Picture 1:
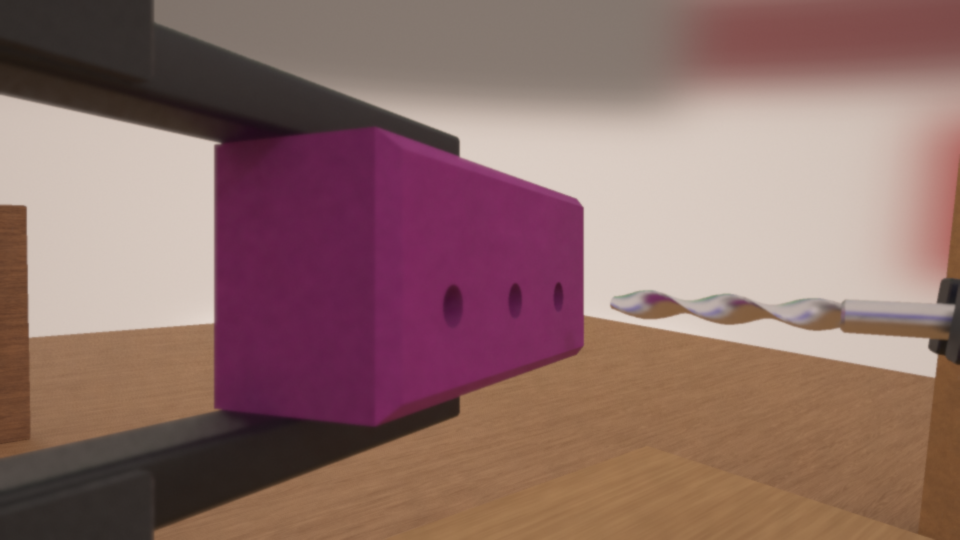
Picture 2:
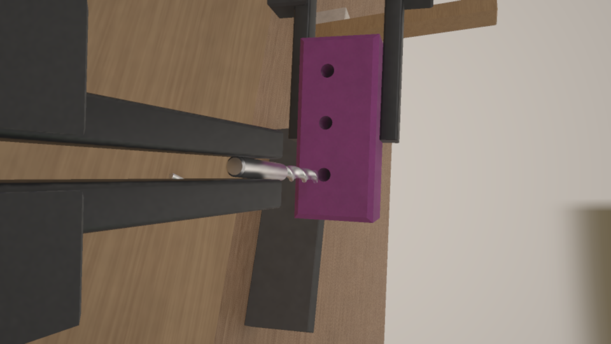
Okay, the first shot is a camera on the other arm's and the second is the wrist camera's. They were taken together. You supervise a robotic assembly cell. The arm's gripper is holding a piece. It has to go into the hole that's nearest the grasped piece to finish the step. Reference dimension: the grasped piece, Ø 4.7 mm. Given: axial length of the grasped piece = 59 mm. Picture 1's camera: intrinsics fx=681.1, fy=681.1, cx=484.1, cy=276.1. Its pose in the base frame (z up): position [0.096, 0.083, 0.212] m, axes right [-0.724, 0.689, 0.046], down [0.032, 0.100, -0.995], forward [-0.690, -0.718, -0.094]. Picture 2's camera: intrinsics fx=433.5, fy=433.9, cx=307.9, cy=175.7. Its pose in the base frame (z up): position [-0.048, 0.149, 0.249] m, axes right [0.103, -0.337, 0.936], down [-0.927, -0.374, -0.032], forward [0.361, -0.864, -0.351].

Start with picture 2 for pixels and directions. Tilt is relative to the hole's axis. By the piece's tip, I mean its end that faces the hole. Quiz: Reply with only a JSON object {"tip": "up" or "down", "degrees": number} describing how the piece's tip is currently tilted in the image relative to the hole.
{"tip": "down", "degrees": 1.9}
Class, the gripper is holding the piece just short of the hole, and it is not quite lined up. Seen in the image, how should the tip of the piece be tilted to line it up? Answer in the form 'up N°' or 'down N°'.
up 1.9°
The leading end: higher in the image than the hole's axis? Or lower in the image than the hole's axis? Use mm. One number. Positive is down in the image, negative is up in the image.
+0.8
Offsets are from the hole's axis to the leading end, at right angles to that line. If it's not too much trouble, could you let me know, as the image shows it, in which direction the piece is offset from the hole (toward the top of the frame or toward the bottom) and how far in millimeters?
Toward the bottom of the frame, 0.8 mm
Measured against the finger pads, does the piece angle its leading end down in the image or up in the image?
down
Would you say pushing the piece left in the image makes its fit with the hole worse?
Yes
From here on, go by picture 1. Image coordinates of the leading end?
(614, 302)
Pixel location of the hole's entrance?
(558, 297)
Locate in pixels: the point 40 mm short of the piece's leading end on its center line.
(905, 319)
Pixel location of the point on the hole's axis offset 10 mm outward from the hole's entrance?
(618, 298)
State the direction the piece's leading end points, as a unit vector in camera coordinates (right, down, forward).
[-0.89, -0.04, 0.45]
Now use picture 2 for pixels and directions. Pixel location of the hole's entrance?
(323, 174)
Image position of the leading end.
(315, 176)
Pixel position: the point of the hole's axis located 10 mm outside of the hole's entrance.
(316, 174)
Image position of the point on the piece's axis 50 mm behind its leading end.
(252, 168)
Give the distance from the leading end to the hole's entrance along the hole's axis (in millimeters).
9.1 mm
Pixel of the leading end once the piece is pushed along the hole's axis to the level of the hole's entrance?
(321, 176)
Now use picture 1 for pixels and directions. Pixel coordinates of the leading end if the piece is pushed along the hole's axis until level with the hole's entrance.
(560, 301)
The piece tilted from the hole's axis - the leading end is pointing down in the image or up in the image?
up
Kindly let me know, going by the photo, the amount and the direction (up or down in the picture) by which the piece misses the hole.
Down, 0.7 mm
